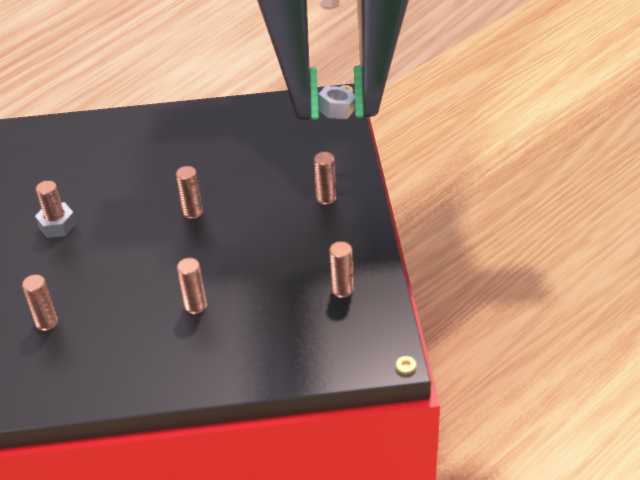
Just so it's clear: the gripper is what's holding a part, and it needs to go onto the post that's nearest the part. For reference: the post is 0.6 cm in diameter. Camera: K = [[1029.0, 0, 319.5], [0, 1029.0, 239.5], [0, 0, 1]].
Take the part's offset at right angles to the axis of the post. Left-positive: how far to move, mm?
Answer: 4 mm
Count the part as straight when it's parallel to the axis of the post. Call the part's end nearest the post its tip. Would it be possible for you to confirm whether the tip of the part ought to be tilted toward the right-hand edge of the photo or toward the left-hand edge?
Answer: It ought to be tilted toward the right-hand edge.
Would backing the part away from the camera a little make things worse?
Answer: Yes
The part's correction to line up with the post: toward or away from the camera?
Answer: Toward
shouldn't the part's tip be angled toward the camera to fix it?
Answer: no
